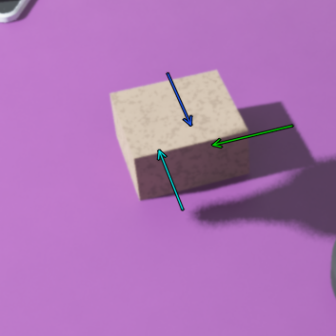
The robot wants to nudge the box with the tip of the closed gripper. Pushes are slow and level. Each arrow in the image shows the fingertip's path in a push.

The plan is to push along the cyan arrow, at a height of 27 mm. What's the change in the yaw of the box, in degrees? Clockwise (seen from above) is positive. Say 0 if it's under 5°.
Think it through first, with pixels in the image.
The push goes from (182, 209) to (159, 150).
In the image, it goes mostly up.
The center of mass is at (179, 133). Projected to the push's height, it's at (178, 124).
The push's line passes left of the center of mass.
Pushing up, left of the center of mass, turns it clockwise.
Answer: 14
